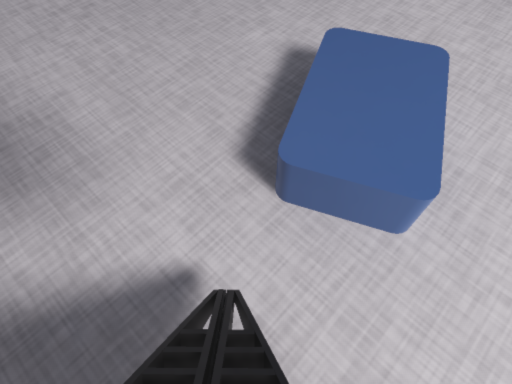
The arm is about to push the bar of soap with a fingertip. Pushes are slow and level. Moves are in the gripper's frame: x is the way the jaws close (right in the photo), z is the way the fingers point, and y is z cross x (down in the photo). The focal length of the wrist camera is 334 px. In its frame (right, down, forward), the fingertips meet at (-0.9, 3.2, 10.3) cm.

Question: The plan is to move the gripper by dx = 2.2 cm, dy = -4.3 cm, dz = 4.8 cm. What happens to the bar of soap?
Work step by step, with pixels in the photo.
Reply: The push goes from (226, 295) to (289, 137).
In the photo, it goes mostly up.
The center of mass is at (364, 119). Projected to the push's height, it's at (369, 105).
The push's line passes left of the center of mass.
Pushing up, left of the center of mass, turns it clockwise.
Answer: It slides, and turns clockwise by about 10° (seen from above).
